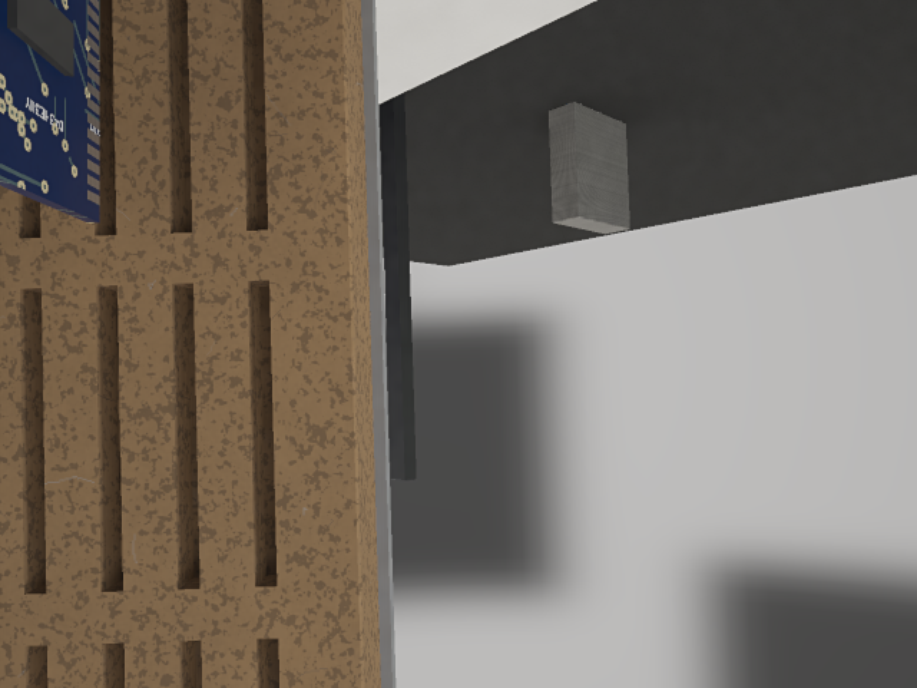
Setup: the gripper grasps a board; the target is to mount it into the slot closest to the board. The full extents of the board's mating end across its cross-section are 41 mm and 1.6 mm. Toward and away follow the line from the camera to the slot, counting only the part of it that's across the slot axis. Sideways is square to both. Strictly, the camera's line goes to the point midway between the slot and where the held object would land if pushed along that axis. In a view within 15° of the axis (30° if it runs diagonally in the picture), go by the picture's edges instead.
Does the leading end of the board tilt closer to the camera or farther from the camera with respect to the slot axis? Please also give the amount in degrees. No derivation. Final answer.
5 degrees farther
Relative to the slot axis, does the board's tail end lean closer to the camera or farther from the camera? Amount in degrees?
5 degrees closer
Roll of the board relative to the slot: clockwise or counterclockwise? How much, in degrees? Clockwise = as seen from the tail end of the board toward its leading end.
2 degrees clockwise
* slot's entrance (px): (102, 86)
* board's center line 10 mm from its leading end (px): (58, 37)
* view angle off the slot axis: 33 degrees
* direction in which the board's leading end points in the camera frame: [-0.07, 0.00, 1.00]
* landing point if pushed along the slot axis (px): (110, 84)
